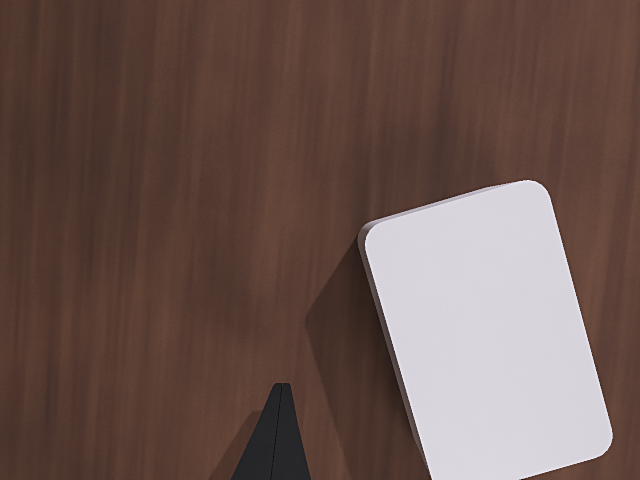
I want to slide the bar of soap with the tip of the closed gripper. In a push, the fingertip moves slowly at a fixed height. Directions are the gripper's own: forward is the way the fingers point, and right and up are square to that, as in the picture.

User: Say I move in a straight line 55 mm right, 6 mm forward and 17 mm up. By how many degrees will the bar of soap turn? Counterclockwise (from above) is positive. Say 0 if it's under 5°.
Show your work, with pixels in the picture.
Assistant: The push goes from (282, 387) to (443, 335).
In the picture, it goes mostly right.
The center of mass is at (474, 330).
The push's line passes through the center of mass.
Pushing right, through the center of mass, slides it with almost no turn.
Answer: 0
